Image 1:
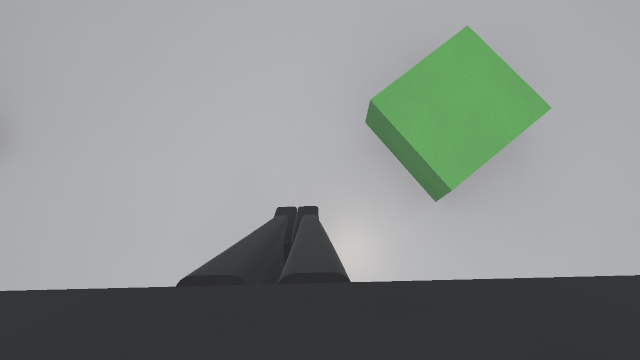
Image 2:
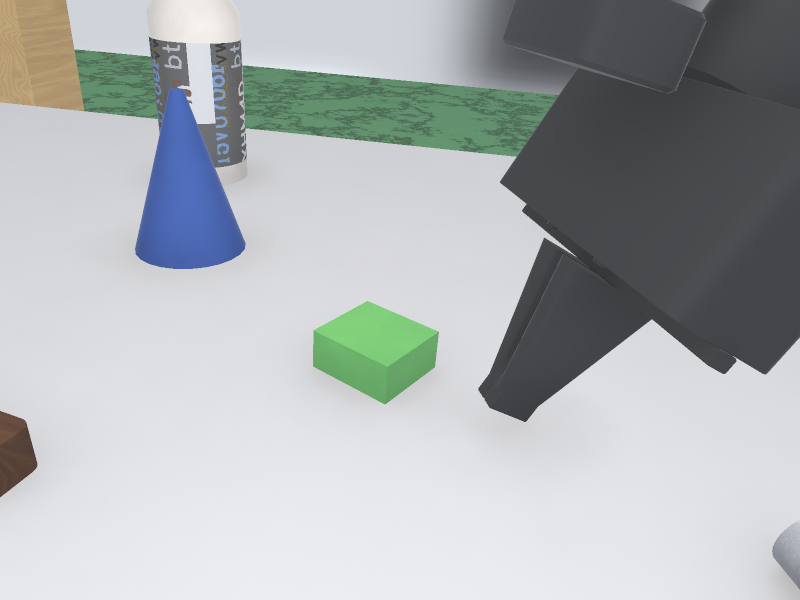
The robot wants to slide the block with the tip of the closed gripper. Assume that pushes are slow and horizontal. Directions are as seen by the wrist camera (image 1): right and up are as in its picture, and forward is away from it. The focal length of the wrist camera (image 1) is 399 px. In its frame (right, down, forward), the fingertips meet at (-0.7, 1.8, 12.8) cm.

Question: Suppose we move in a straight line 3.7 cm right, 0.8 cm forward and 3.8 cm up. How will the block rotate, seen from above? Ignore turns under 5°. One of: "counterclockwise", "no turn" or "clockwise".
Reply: clockwise

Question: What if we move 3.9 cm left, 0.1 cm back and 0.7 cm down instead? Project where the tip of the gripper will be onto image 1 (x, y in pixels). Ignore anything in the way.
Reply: (177, 258)

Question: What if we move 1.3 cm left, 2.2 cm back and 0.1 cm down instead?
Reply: (244, 253)
